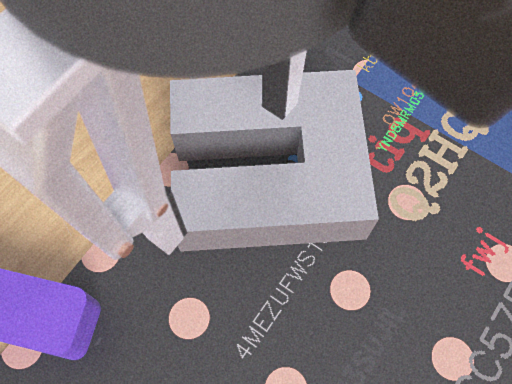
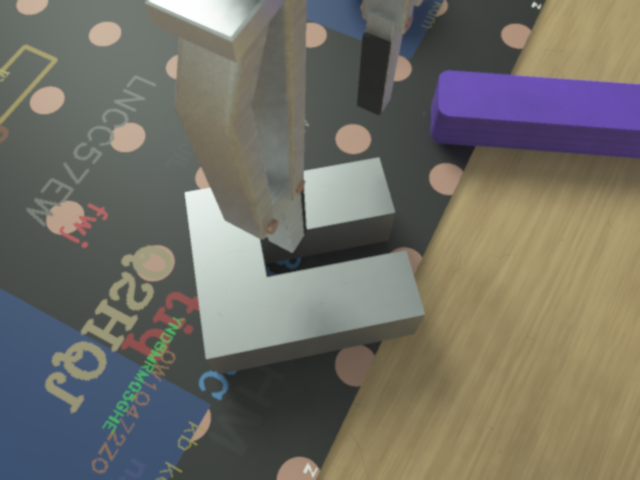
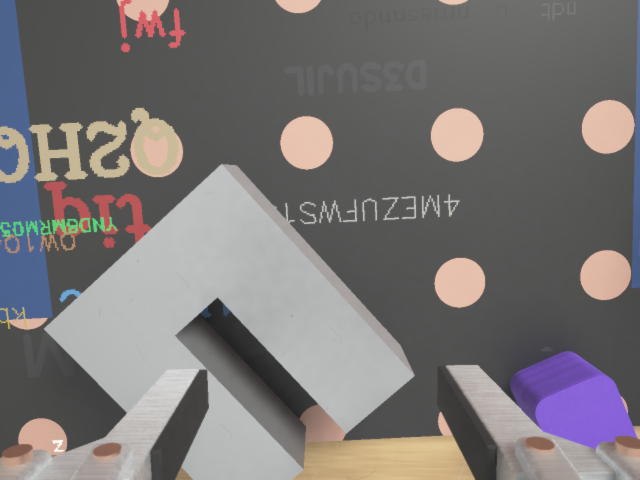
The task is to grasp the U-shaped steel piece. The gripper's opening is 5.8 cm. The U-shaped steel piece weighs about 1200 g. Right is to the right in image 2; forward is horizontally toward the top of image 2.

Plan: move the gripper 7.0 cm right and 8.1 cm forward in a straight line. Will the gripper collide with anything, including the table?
No.
